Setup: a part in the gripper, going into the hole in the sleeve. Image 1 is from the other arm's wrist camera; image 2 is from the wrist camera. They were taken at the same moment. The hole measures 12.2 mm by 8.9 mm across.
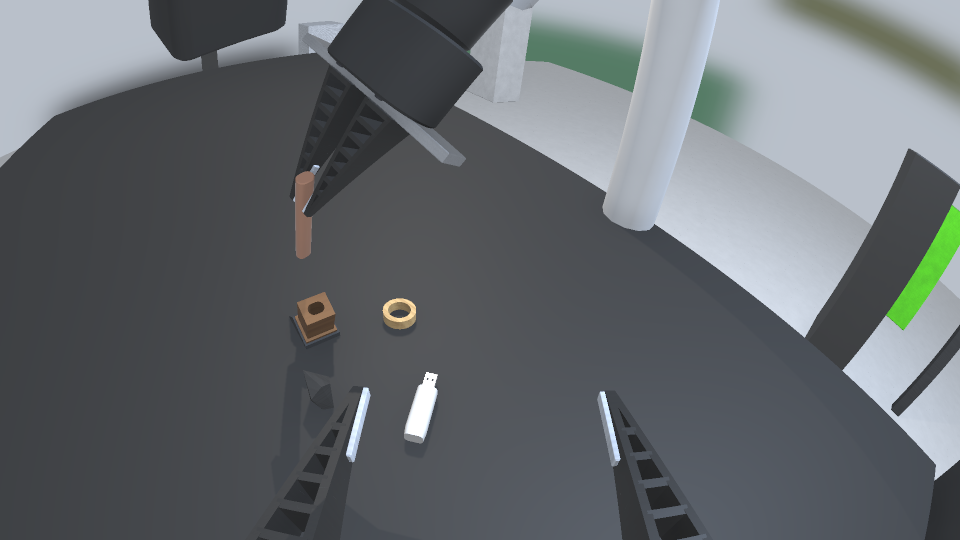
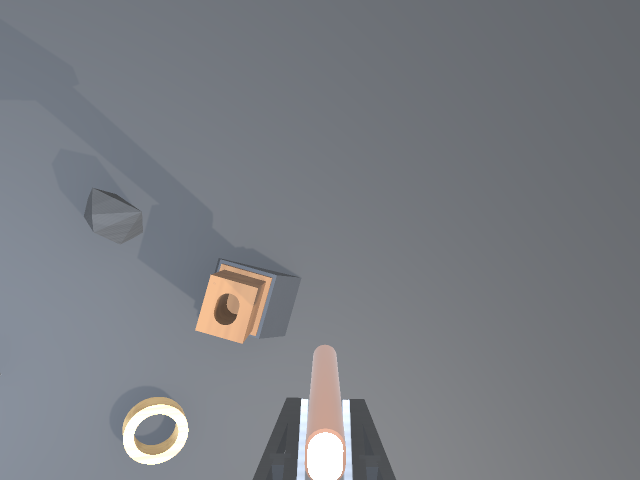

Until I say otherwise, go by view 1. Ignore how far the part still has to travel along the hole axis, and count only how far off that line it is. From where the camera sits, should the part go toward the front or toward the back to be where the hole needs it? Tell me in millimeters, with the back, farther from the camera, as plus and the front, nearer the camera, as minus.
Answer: -40.2 mm

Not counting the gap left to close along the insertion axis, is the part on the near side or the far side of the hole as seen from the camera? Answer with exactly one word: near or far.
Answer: far

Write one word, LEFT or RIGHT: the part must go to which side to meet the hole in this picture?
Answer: RIGHT

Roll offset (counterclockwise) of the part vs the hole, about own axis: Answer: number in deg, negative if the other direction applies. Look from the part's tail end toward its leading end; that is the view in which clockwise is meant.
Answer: 14.9

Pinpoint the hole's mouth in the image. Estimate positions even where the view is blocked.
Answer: (316, 308)

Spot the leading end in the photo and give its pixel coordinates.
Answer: (303, 253)

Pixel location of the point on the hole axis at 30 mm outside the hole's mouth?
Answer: (316, 288)

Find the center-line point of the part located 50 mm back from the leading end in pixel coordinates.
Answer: (303, 210)

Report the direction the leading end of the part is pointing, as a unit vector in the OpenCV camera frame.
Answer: [-0.36, 0.50, 0.79]

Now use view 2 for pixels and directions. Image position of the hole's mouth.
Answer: (226, 309)

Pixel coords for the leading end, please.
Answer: (324, 360)

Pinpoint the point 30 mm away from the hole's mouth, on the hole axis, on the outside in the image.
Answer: (208, 323)

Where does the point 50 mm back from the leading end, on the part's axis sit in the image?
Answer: (325, 407)

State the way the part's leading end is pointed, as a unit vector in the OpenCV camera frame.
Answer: [0.01, -0.01, 1.00]

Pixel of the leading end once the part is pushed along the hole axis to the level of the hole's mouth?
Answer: (324, 355)

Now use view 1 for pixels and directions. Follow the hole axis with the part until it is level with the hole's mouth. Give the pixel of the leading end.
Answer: (303, 258)

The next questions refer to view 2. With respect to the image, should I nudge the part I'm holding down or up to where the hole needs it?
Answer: up
